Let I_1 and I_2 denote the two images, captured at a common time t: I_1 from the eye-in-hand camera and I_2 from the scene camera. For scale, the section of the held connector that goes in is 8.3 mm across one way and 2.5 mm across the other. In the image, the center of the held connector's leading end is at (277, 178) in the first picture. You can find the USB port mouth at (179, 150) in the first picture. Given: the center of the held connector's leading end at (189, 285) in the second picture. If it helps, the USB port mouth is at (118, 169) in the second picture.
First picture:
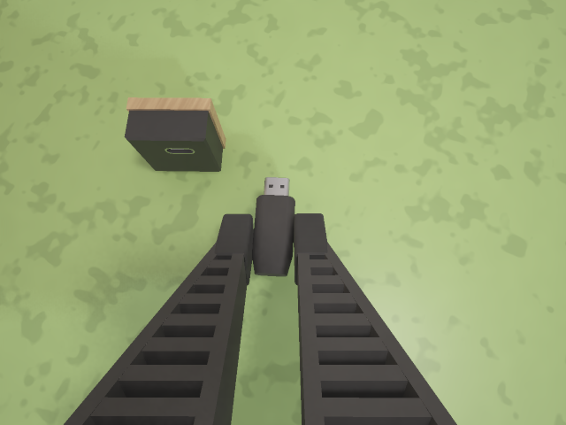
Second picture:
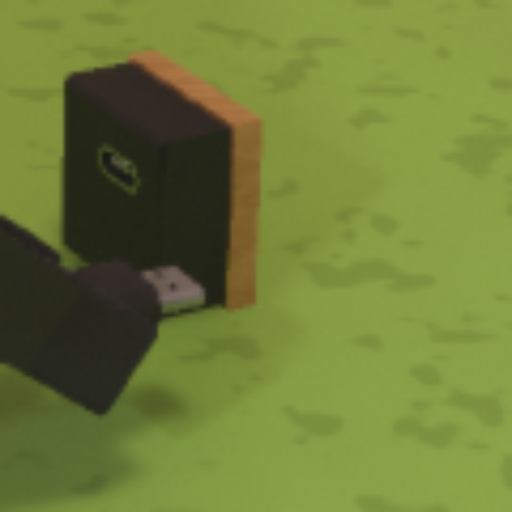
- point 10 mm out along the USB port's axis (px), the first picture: (176, 178)
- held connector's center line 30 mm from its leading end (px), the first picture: (271, 269)
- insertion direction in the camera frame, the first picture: [0.03, -0.96, 0.30]
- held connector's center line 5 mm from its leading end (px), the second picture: (153, 292)
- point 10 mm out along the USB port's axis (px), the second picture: (52, 183)
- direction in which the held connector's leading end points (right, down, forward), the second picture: [0.85, -0.09, 0.52]
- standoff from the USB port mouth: 9 mm
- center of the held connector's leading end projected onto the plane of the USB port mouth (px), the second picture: (254, 269)
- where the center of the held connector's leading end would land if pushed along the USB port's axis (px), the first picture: (278, 152)
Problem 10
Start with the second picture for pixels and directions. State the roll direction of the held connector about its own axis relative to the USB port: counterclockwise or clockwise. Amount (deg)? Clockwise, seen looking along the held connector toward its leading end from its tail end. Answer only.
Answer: 0°
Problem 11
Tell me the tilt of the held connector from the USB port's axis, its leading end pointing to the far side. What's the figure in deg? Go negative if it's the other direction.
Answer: -1
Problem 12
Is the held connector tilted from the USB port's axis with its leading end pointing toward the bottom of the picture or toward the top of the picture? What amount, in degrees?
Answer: down, 3°
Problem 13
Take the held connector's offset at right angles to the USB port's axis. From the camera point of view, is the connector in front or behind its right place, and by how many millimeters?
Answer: In front, 29 mm
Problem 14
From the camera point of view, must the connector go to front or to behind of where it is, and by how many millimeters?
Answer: To behind, 29 mm
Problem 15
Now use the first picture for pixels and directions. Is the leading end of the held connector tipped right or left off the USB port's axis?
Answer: right
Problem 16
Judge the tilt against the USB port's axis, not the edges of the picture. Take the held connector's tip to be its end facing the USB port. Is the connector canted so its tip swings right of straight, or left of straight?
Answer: Right
